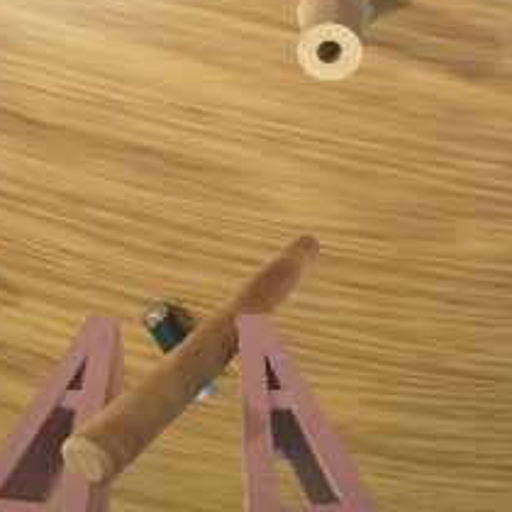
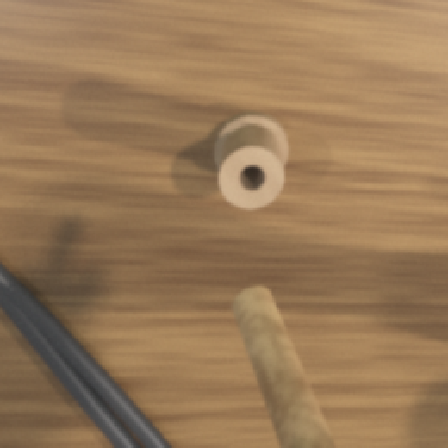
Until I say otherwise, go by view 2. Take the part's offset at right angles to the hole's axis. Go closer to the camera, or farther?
Farther.
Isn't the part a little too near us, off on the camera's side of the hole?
Yes
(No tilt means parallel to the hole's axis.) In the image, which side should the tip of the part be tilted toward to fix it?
Right
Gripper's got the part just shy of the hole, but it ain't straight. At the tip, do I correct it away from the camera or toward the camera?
Away
